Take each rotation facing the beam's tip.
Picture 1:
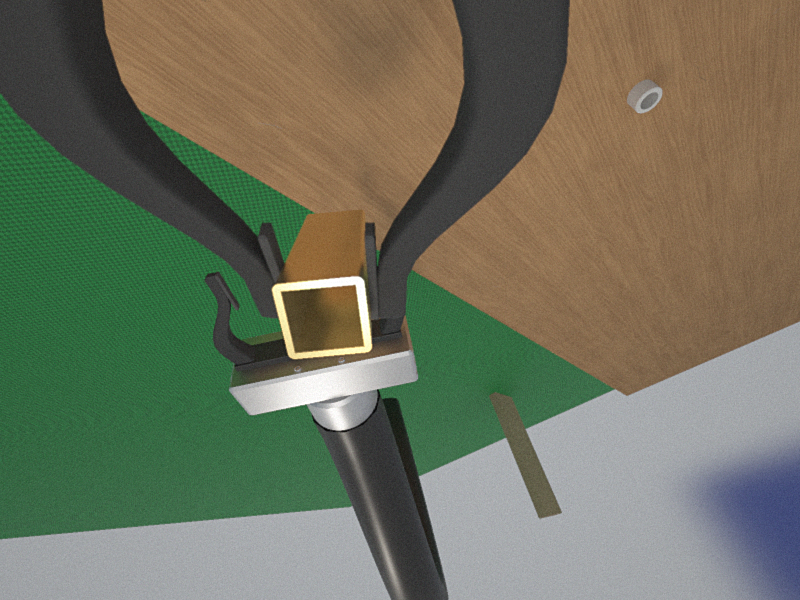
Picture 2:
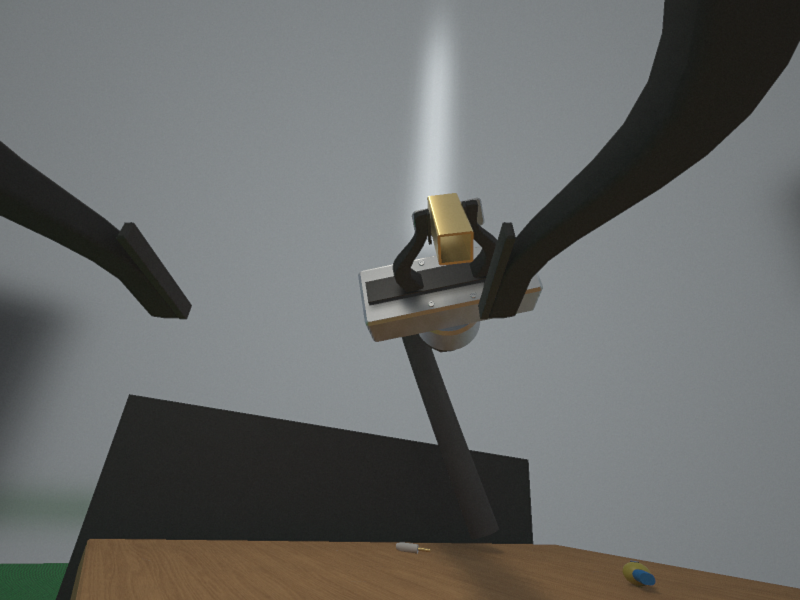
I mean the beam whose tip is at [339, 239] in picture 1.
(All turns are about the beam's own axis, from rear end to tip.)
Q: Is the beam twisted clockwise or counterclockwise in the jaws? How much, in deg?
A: Clockwise, 4°
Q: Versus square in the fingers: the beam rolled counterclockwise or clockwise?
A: Clockwise
